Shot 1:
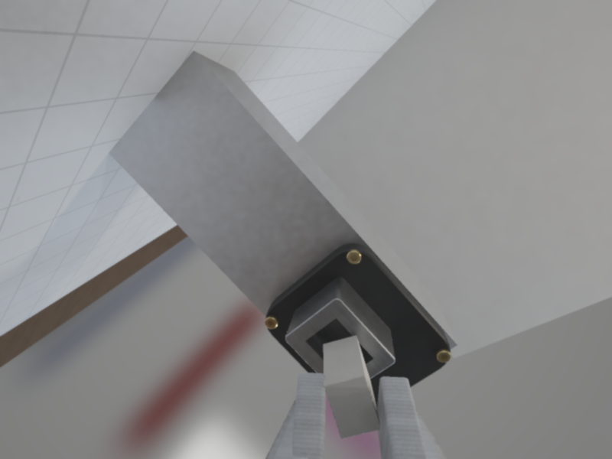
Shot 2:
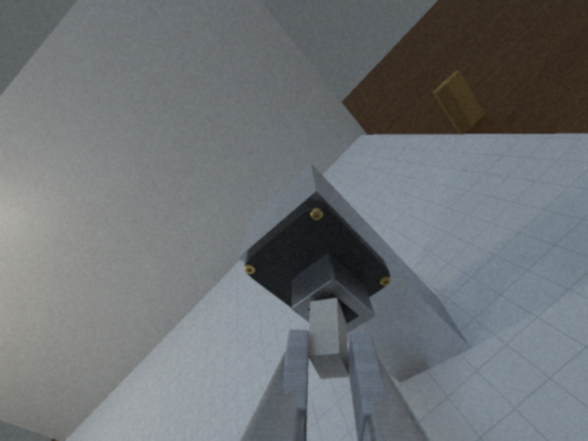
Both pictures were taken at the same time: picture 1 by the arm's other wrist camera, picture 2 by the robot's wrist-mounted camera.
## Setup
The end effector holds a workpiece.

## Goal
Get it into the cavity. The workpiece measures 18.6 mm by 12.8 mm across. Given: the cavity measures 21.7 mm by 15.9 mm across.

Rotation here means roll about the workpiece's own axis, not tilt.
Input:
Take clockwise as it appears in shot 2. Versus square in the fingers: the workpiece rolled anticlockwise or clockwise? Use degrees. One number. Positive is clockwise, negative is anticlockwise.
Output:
-18
